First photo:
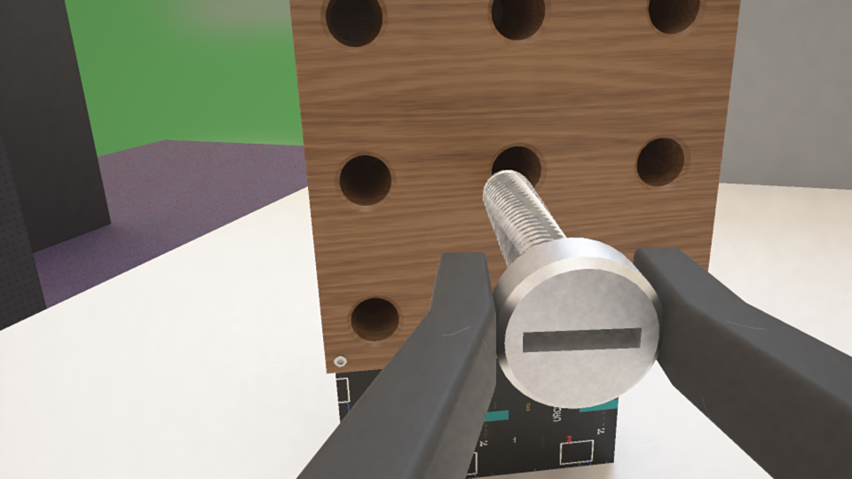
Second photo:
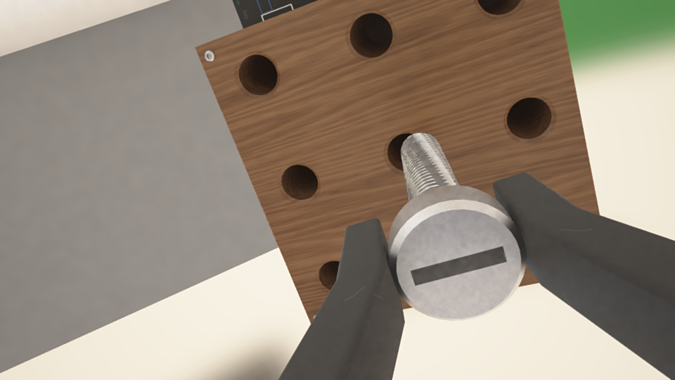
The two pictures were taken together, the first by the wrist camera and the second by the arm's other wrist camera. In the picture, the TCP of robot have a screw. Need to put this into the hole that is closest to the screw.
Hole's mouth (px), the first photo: [517, 172]
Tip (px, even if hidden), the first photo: [506, 193]
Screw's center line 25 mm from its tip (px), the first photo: [518, 216]
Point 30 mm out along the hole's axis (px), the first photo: [543, 195]
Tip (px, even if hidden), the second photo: [420, 150]
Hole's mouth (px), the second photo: [407, 153]
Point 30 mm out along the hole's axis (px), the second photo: [404, 177]
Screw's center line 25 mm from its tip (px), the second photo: [426, 169]
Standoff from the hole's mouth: 13.0 mm
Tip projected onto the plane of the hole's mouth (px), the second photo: [420, 141]
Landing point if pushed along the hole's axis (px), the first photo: [497, 183]

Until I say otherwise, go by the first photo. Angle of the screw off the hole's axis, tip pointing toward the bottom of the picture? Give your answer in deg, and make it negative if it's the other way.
0

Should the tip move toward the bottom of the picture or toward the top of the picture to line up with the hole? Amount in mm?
3.7 mm up

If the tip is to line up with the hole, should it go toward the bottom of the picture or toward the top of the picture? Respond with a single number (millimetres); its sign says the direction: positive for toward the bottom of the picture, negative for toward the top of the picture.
-3.7

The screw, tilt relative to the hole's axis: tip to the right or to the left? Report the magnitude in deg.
6° right

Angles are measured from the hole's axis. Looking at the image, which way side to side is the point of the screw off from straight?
Right
